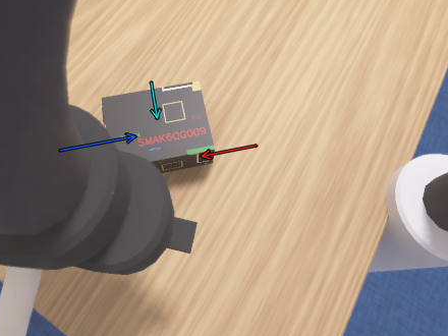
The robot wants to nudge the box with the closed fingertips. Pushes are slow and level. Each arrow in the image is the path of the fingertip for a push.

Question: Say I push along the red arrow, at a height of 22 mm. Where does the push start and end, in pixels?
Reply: From (256, 145) to (201, 156)

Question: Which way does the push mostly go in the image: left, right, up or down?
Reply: left

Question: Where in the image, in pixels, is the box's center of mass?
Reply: (158, 131)

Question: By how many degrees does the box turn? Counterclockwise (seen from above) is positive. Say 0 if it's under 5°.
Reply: -11
